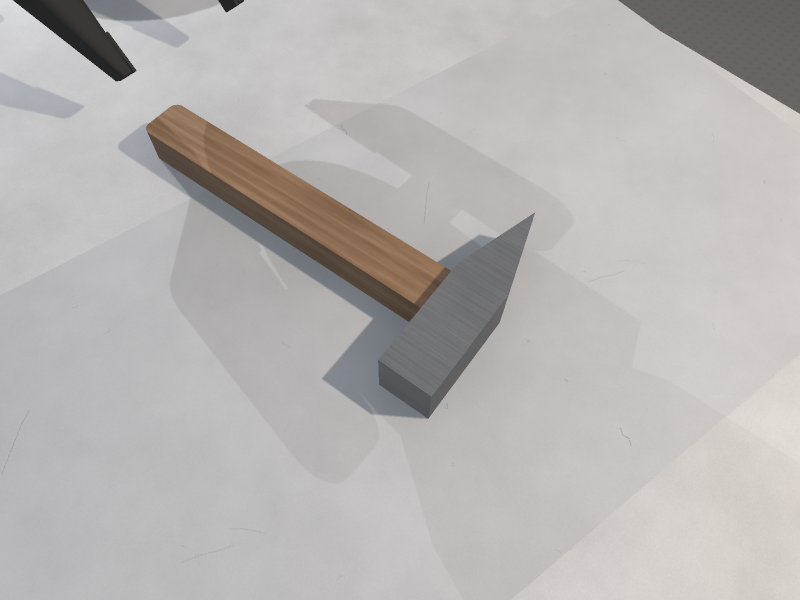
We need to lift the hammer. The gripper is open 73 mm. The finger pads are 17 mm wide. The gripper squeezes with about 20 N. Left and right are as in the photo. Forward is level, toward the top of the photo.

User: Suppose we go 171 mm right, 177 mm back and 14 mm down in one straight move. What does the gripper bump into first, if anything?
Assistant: The hammer
